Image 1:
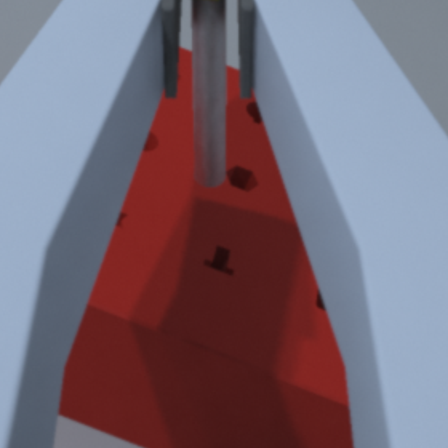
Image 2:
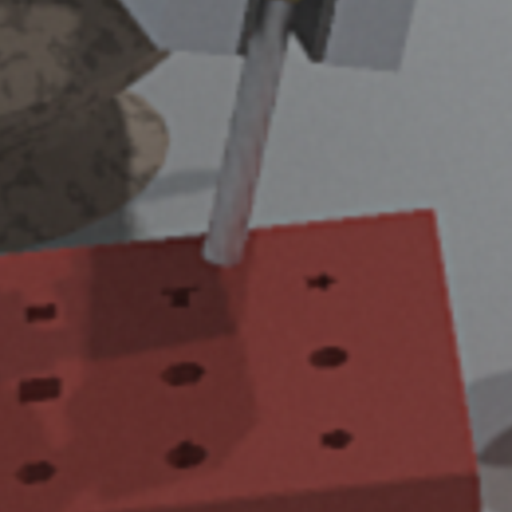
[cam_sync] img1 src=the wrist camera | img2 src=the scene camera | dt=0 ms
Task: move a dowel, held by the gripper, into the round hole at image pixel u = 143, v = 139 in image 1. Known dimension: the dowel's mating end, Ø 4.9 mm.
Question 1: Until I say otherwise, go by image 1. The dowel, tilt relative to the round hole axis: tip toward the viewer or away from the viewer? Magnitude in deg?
5° away
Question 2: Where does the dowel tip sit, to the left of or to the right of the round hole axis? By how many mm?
12.4 mm right
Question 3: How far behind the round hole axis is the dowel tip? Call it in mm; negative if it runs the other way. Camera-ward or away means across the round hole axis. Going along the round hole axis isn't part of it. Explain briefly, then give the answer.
Image 1: tip at (210, 177), round hole at (143, 139)
Image 2: tip at (221, 258), round hole at (327, 357)
Let g be the gap along the axis, d the offset away from image 1's camera, and s the offset to the right in image 1
s ≈ 12.4 mm
In image 1 it looks -1.7 mm out along the axis: 0.75 g + 0.66 d - 0.03 s = -1.7
In image 2 it looks 14.0 mm out along the axis: 0.86 g - 0.51 d + 0.02 s = 14.0
Solving: g = 8.8 mm, d = -12.1 mm
Answer: -12.1
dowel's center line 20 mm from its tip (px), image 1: (209, 78)
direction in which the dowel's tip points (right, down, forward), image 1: [0.00, 0.83, 0.56]
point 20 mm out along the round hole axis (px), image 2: (311, 217)
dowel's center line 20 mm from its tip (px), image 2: (252, 113)
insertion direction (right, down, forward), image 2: [0.10, 0.85, 0.52]
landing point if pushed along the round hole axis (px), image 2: (229, 318)
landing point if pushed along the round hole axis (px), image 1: (193, 214)
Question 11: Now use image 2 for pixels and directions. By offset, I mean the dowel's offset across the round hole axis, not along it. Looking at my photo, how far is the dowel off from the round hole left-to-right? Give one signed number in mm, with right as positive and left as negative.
-11.7 mm
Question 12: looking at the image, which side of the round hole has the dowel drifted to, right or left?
left
